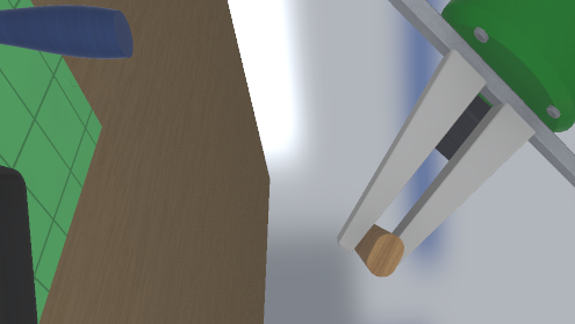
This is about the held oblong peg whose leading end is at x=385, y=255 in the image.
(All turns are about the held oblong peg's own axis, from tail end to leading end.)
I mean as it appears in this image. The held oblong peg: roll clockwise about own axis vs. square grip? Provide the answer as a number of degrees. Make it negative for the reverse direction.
-11
